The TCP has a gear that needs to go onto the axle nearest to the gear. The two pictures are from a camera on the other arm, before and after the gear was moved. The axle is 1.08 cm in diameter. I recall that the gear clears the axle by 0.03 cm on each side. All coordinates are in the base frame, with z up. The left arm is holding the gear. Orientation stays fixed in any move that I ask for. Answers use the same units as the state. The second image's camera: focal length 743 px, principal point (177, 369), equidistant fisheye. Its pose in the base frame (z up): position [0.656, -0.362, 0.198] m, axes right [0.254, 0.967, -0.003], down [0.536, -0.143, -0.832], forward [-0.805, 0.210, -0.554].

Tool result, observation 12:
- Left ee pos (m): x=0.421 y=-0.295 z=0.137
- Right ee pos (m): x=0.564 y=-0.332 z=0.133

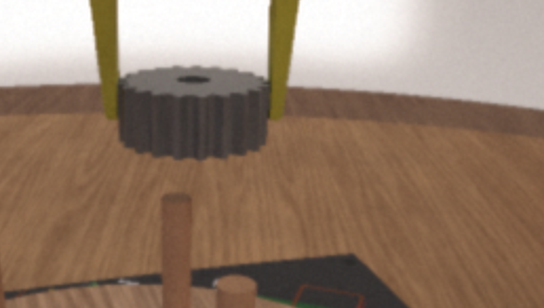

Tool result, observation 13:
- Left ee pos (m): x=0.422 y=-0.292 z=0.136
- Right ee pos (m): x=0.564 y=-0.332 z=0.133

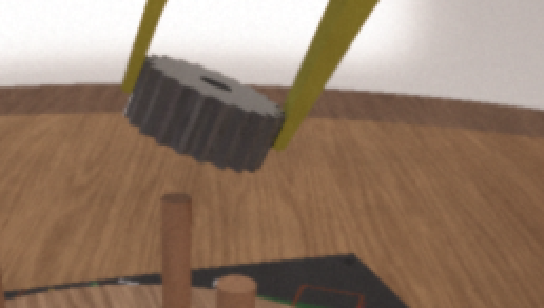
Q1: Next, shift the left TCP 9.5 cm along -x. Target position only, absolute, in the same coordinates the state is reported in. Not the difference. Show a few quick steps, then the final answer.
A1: Now at x=0.422 y=-0.292 z=0.136
Move by x=-0.095 y=0.000 z=0.000
x: 0.422 - 0.095 = 0.327
y: -0.292 + 0.000 = -0.292
z: 0.136 + 0.000 = 0.136
Answer: x=0.327 y=-0.292 z=0.136
